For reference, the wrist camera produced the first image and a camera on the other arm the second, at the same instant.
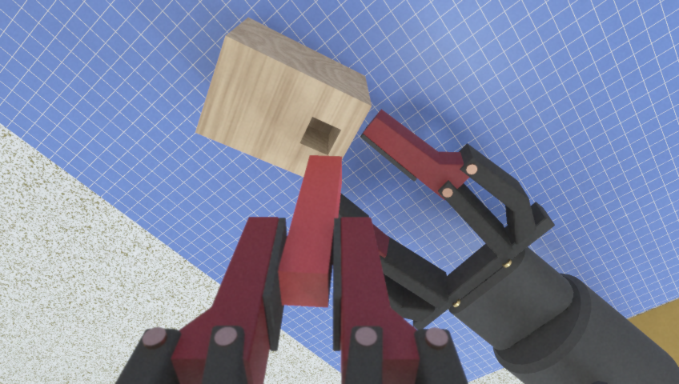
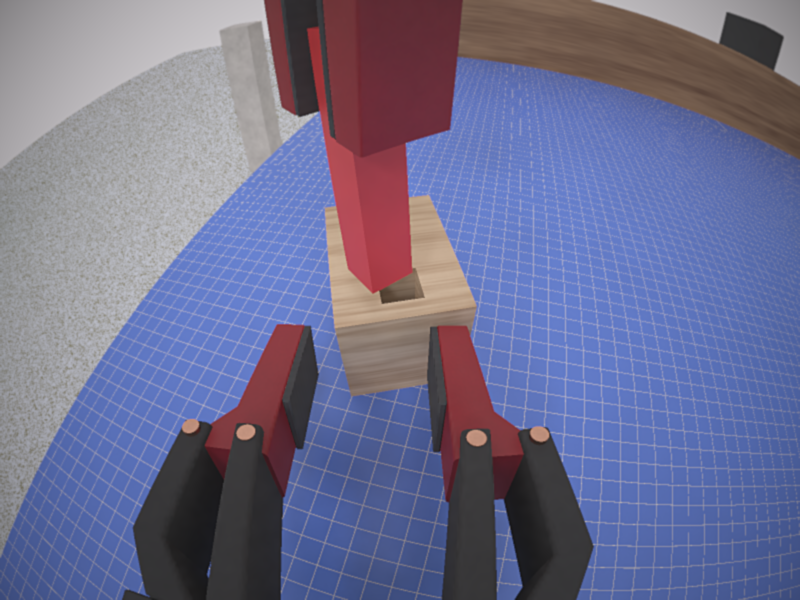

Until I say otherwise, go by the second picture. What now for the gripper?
Tilt the held insert's tail end 3 deg to the right and 3 deg nearer to the camera, pivoting on its tip. Twist it 26 deg clockwise, as seen from its tail end. Move the held insert 6.1 mm to the right and 7.5 mm further from the camera. Then slide it straight in.
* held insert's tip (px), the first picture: (325, 169)
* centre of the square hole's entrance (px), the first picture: (320, 136)
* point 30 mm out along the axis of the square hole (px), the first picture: (317, 168)
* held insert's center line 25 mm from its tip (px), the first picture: (320, 202)
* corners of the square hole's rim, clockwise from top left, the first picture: (312, 116), (341, 129), (327, 155), (299, 143)
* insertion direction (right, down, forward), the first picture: [-0.01, -0.54, 0.84]
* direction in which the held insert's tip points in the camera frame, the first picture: [0.06, -0.55, 0.84]
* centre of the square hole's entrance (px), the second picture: (399, 285)
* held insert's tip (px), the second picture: (379, 270)
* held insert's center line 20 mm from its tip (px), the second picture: (372, 214)
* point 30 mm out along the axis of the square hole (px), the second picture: (398, 212)
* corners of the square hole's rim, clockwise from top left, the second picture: (375, 273), (415, 267), (424, 297), (381, 304)
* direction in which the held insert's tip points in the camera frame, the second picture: [0.06, 0.70, 0.72]
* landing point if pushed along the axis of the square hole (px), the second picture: (381, 302)
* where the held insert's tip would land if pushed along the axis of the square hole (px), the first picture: (326, 154)
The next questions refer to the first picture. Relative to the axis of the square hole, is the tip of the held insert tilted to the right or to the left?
right
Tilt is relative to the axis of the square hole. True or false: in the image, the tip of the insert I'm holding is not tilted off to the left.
True
